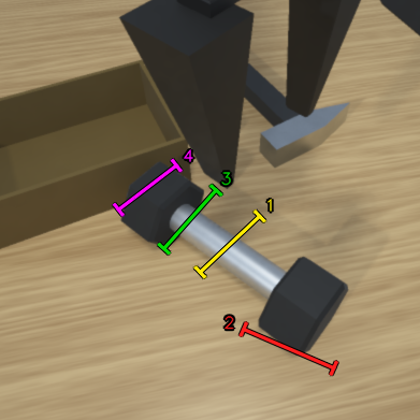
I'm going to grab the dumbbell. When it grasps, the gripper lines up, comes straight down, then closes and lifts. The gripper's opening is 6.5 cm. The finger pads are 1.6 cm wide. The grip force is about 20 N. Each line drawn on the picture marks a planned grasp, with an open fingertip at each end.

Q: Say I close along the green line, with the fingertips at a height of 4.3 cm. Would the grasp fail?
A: Yes.
